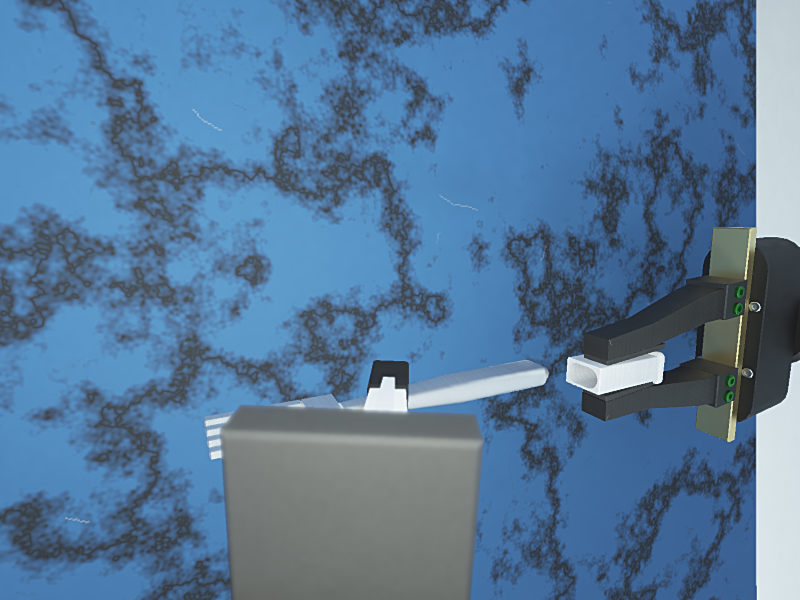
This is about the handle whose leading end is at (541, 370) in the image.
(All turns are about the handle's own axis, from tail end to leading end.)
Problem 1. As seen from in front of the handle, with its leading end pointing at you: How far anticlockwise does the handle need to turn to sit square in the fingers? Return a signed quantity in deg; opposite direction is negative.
-3
